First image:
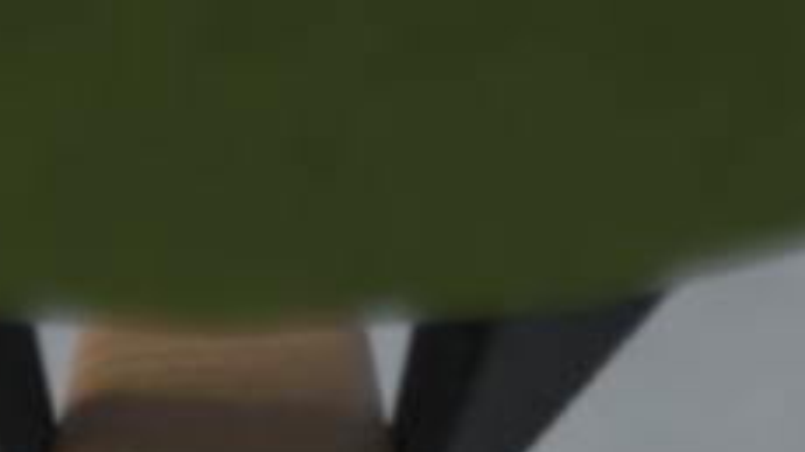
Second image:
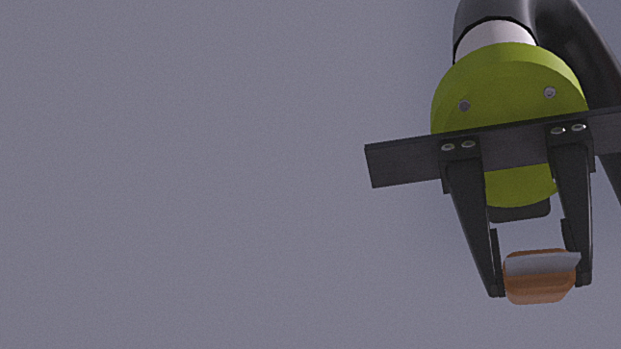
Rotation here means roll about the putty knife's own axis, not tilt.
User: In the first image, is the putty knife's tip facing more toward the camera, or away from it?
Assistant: away
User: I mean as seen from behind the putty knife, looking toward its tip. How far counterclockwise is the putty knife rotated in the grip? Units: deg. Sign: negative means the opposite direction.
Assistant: 3
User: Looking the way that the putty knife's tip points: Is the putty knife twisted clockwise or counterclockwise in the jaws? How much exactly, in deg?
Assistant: counterclockwise, 3°
